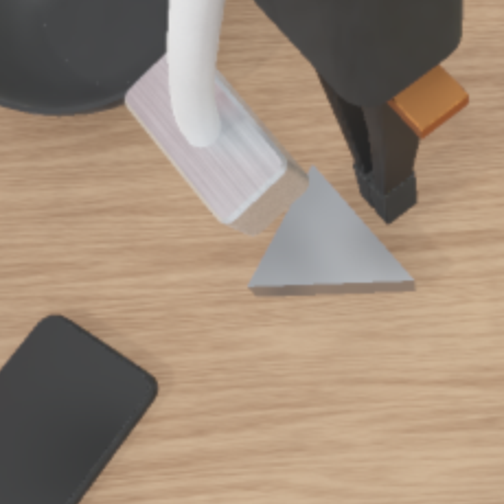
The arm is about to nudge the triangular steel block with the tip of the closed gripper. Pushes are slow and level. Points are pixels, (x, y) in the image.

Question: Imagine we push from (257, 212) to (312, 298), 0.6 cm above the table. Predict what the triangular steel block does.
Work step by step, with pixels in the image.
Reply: In the image, it goes mostly down.
The center of mass is at (327, 249).
The push's line passes left of the center of mass.
Pushing down, left of the center of mass, turns it counterclockwise.
Answer: It slides, and turns counterclockwise by about 40° (seen from above).
